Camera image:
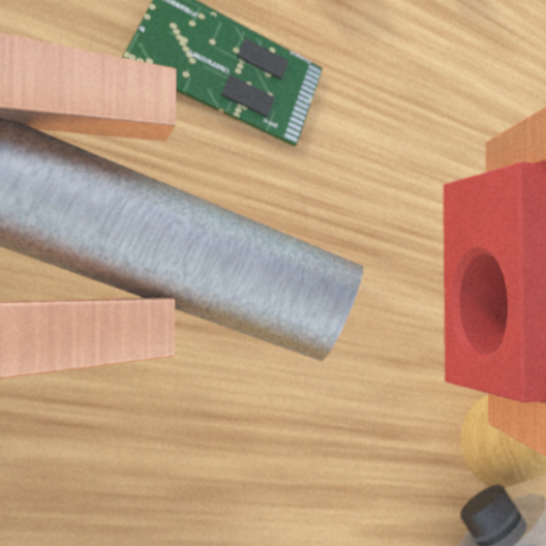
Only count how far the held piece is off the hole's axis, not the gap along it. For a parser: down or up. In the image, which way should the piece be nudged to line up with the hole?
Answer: up
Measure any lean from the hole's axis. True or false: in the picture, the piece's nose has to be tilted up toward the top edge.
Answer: True
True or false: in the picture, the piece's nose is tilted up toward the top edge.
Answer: False
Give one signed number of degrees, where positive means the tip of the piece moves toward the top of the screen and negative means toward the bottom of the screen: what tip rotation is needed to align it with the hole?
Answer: 24
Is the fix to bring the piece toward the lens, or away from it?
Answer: Away from the lens, 3.8 mm.
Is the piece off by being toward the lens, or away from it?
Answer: Toward the lens, 3.8 mm.
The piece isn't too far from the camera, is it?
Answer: No, it isn't.
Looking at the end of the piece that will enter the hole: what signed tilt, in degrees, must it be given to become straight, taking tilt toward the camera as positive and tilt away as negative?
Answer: -10°
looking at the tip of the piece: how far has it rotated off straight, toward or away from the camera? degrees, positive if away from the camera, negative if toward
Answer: -10°
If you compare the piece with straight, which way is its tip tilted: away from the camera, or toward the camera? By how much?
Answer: Toward the camera, 10 degrees
